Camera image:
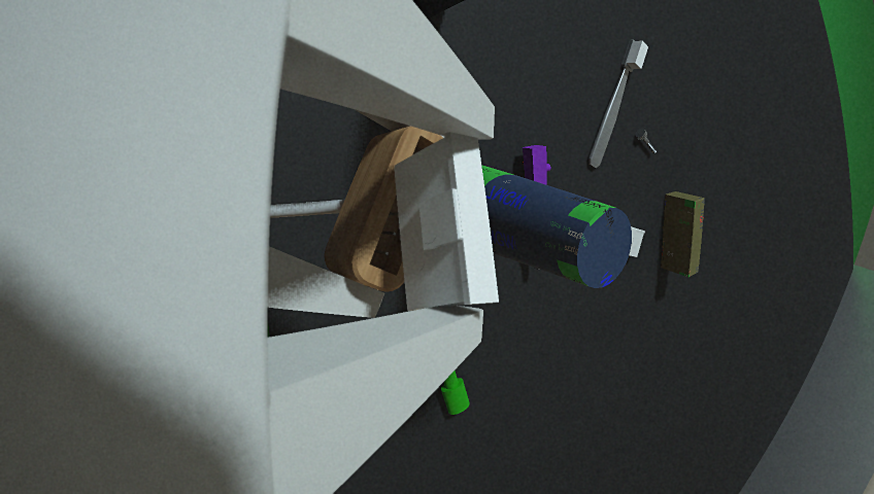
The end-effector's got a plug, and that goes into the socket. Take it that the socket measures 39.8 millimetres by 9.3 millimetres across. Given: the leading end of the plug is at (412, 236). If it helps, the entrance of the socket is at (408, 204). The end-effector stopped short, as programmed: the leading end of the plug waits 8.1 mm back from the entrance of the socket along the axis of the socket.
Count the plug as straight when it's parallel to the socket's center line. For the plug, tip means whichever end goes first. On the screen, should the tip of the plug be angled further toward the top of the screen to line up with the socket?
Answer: Yes

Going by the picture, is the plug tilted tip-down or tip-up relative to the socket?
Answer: tip-down

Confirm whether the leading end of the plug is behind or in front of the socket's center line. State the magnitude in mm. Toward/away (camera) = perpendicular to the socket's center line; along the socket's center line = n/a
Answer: In front, 2.7 mm

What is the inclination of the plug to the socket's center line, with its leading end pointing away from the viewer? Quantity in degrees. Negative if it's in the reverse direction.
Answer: -7

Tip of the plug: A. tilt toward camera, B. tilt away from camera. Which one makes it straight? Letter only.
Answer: B

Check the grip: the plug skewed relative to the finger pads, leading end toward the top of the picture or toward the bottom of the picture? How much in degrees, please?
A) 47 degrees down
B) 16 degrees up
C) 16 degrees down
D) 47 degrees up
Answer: C

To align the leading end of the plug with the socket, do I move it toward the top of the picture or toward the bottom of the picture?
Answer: Up

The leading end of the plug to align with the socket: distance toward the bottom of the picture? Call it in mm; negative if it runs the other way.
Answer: -8.8

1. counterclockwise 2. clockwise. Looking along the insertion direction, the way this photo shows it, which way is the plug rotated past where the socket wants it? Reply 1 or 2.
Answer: 1

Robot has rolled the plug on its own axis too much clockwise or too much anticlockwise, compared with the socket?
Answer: anticlockwise
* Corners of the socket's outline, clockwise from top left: (420, 135), (444, 149), (396, 275), (369, 264)
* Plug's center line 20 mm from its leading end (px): (462, 219)
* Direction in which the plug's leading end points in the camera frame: [-0.63, 0.19, 0.75]
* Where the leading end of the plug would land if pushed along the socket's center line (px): (398, 235)
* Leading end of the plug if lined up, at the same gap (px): (423, 204)
